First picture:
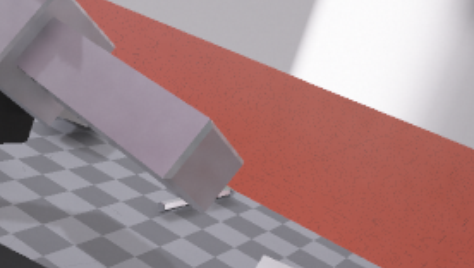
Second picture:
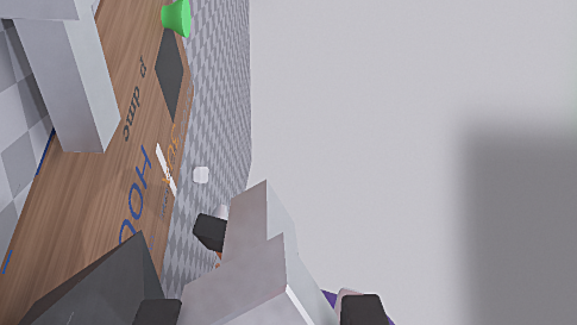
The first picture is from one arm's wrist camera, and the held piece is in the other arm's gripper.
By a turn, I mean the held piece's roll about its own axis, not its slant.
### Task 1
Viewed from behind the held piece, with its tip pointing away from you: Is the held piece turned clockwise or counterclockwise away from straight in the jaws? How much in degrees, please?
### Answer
30.8° counterclockwise
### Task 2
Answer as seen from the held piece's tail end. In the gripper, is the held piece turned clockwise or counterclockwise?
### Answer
Counterclockwise
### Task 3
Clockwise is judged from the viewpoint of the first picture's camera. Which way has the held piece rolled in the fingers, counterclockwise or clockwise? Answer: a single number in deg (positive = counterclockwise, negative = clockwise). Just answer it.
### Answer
-30.8
